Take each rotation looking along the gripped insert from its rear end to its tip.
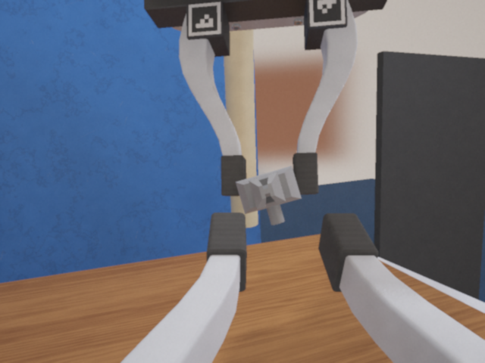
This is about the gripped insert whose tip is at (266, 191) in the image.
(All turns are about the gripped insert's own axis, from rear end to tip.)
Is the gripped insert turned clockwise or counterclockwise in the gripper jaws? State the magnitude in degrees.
clockwise, 15°
